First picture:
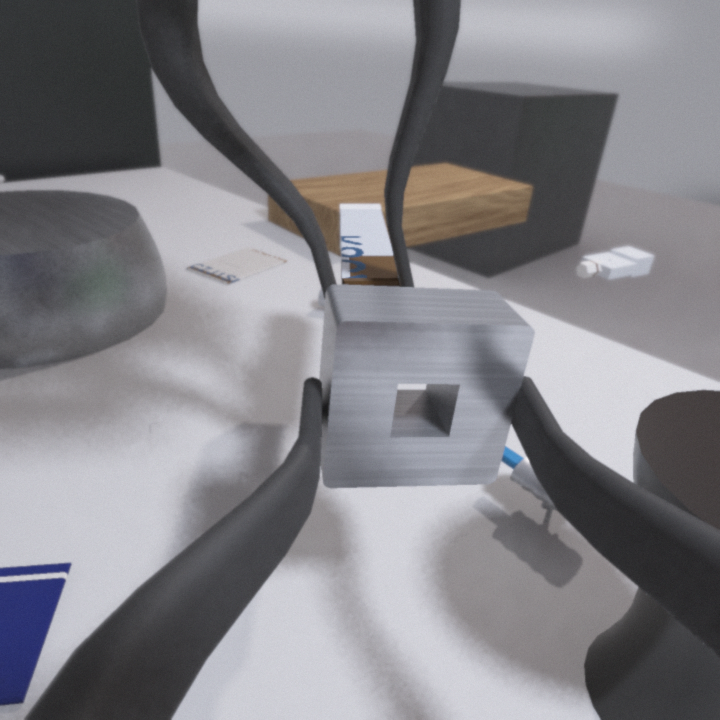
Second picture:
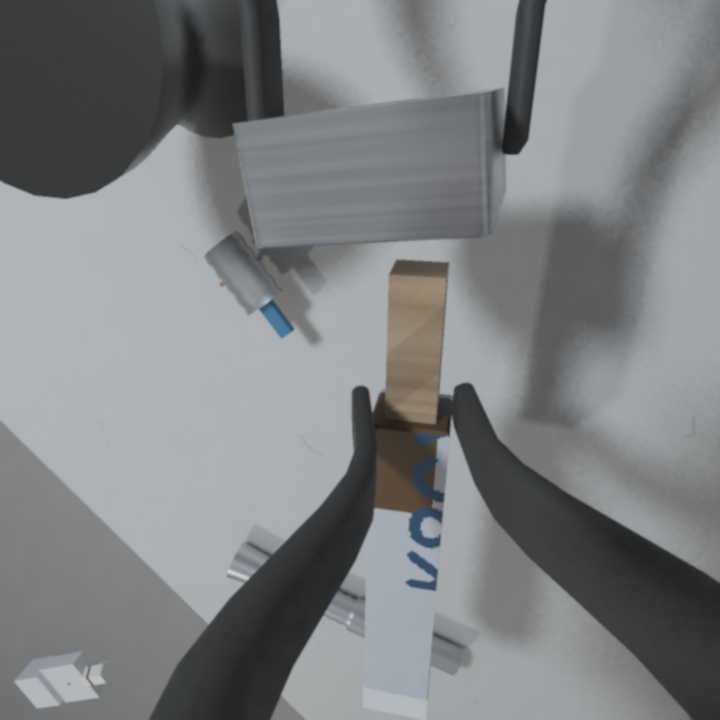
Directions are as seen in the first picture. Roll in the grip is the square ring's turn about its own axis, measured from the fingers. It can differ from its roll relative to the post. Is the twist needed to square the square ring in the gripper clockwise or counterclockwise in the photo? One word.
counterclockwise
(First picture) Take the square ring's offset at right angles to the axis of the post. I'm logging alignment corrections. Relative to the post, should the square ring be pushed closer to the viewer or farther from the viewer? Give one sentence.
It should be pushed farther from the viewer.
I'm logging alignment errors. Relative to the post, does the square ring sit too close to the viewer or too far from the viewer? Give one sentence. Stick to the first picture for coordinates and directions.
It sits too close to the viewer.
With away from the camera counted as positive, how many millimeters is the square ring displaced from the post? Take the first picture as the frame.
-1.5 mm
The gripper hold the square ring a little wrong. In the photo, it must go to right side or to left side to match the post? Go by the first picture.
Left side
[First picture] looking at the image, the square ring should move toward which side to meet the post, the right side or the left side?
the left side
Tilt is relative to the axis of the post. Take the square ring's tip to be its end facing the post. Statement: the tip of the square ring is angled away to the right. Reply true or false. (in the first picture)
false
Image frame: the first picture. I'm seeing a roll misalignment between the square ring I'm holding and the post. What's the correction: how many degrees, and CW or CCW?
5° CCW
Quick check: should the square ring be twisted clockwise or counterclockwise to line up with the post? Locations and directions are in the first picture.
counterclockwise
